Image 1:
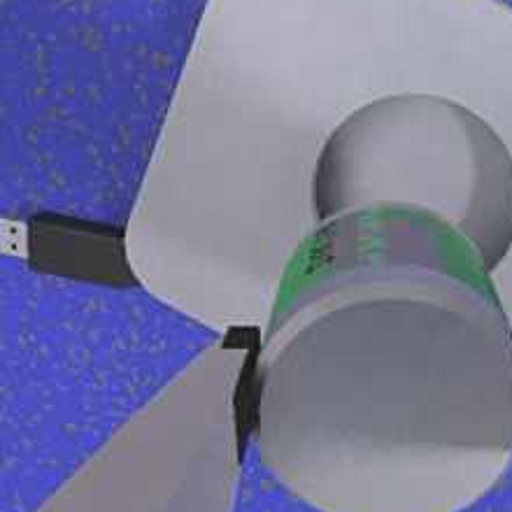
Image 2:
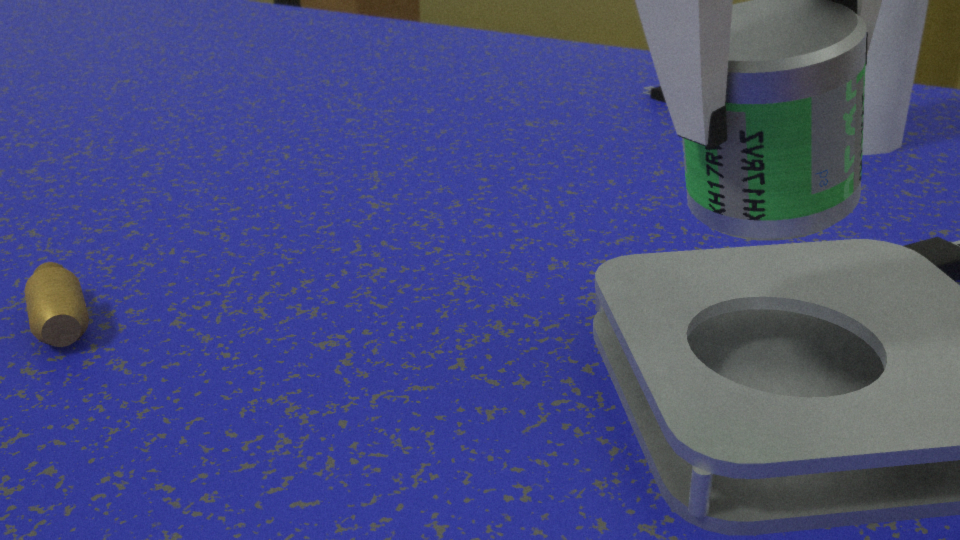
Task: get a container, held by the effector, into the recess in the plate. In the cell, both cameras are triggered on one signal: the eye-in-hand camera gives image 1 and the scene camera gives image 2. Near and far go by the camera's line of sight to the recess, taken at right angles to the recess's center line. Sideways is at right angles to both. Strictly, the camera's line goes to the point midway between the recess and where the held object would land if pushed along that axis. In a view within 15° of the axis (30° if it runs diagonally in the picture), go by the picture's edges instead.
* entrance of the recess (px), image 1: (413, 202)
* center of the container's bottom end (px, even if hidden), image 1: (385, 300)
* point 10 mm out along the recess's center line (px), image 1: (407, 213)
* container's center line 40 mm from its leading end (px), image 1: (389, 391)
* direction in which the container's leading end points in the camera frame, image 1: [0.00, -0.38, 0.92]
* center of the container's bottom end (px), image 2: (771, 199)
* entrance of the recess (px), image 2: (784, 342)
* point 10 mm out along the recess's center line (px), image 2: (788, 311)
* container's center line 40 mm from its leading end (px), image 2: (768, 62)
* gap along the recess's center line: 40 mm
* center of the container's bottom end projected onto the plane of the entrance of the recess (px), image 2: (755, 327)
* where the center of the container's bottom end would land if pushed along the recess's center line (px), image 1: (413, 242)

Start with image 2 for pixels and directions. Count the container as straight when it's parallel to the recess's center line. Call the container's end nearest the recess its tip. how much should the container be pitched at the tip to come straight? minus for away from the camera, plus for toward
+9.3°

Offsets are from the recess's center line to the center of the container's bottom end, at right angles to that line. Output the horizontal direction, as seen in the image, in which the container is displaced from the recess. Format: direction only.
left

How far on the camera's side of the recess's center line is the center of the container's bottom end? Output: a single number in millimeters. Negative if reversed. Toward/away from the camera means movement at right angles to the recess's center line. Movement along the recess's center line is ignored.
-6

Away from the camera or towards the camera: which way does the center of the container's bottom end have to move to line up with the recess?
towards

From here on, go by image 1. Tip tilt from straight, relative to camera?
5.2° away from the camera.

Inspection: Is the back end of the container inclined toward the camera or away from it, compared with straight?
The back end is inclined 5.2° toward the camera.

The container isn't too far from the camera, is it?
Yes, it is.
